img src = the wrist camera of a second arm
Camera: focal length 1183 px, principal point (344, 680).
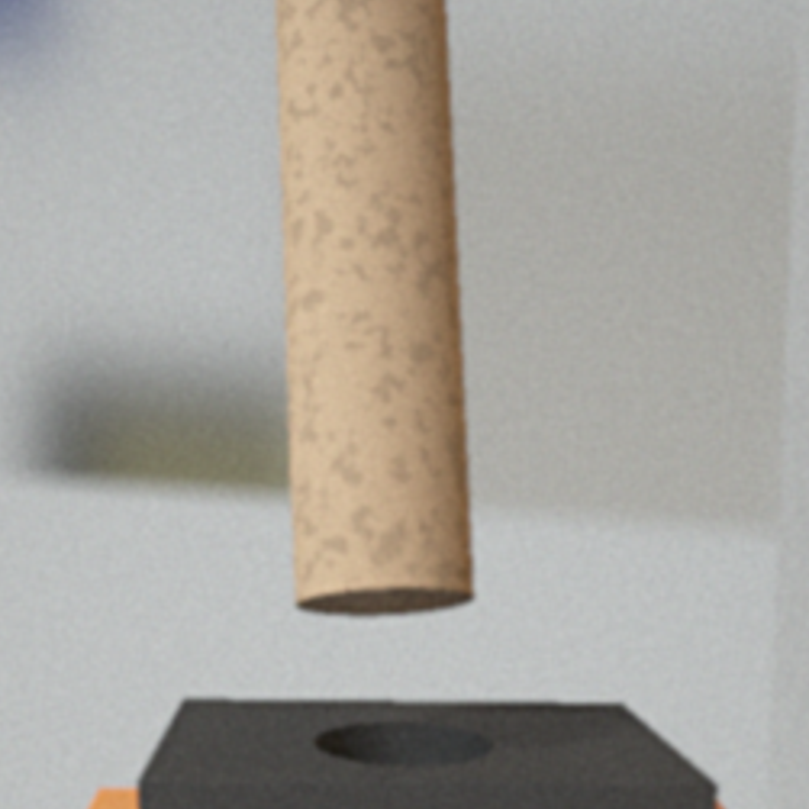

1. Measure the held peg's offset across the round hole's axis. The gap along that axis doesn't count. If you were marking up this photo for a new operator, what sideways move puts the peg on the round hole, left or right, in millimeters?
Right, 1.7 mm
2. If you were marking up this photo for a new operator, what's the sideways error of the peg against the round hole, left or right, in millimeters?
Left, 1.7 mm
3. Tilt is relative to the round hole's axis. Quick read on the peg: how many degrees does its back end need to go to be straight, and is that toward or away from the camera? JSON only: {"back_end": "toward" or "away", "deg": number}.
{"back_end": "toward", "deg": 16}
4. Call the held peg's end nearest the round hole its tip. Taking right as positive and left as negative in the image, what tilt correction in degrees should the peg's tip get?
-4°
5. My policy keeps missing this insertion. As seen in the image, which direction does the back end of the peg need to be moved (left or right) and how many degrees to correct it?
Right, 4 degrees
